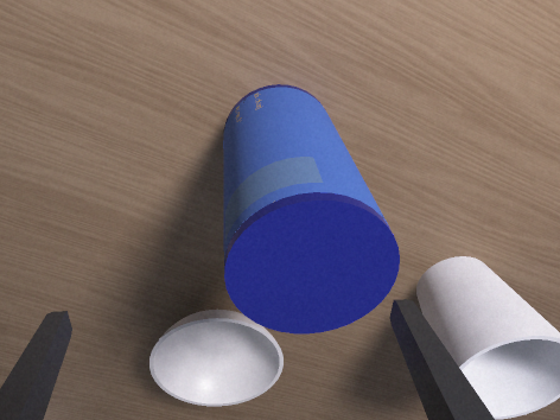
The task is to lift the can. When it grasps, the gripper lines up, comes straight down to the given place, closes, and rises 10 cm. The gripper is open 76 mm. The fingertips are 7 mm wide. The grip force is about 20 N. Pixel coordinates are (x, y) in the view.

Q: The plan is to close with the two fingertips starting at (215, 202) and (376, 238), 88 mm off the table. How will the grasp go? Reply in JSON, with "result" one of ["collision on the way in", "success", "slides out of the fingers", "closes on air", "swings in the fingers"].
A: {"result": "success"}
